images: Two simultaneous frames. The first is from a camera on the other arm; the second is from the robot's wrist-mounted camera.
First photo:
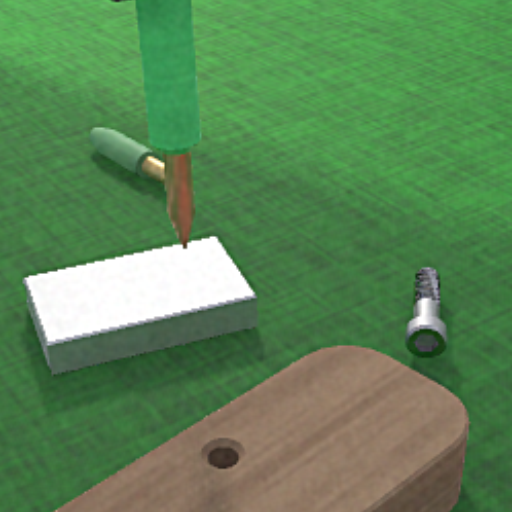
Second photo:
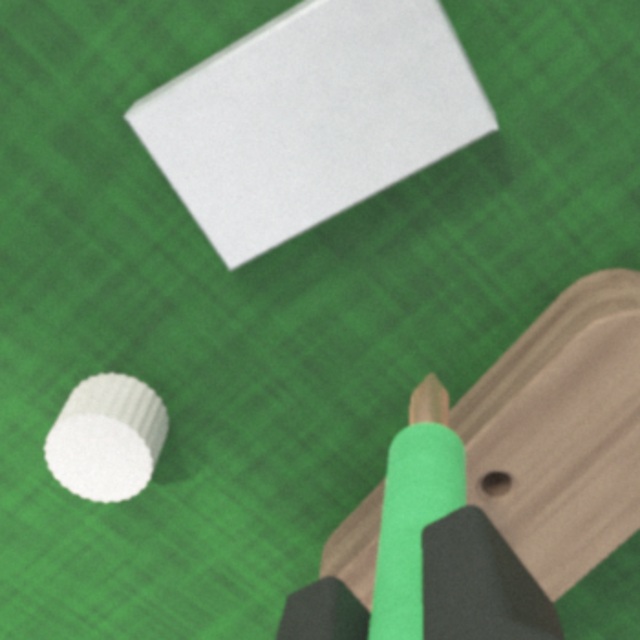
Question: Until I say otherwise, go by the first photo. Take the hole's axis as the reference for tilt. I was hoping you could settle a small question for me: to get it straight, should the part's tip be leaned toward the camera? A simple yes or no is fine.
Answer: No

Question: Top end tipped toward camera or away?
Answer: away

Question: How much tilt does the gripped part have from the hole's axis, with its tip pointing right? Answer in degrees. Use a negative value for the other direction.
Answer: 1

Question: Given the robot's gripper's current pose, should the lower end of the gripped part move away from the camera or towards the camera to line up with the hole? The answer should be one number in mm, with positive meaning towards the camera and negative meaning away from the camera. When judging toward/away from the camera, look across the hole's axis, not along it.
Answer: 36.9
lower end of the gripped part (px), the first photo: (184, 248)
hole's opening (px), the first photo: (223, 453)
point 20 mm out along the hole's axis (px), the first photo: (219, 365)
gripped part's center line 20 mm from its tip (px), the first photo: (176, 155)
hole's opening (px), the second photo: (497, 487)
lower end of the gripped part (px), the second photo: (431, 375)
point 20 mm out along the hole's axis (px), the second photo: (504, 557)
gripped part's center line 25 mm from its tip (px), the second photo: (427, 463)
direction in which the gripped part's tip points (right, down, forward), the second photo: [0.03, -0.51, 0.86]
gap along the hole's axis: 20.9 mm
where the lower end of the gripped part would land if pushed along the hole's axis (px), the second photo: (430, 312)
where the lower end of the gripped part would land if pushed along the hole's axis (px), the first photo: (190, 333)
